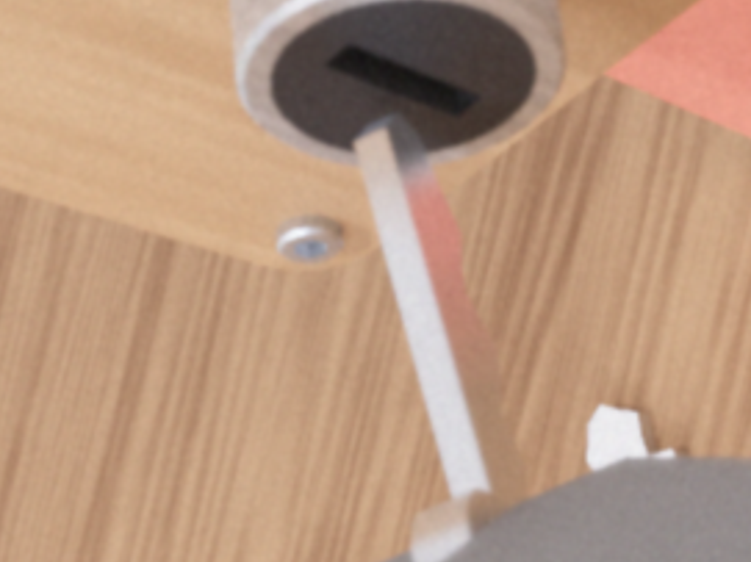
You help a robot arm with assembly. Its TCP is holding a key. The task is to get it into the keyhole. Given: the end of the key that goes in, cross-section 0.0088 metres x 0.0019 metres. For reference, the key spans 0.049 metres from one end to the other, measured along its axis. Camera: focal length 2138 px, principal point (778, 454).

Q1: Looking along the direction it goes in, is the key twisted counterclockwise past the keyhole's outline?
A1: No.

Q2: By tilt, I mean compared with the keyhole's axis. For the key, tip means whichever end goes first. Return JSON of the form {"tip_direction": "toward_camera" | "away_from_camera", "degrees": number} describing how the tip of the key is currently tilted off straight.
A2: {"tip_direction": "away_from_camera", "degrees": 2}

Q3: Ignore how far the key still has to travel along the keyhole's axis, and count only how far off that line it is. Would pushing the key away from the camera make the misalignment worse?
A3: Yes

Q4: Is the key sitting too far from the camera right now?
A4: Yes

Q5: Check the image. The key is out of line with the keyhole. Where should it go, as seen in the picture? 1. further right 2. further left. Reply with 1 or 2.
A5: 1

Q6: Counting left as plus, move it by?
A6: -1 mm

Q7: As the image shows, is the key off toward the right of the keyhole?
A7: No

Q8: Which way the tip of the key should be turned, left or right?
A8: It should be turned to the right.

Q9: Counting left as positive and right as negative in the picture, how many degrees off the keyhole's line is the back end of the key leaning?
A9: -8°
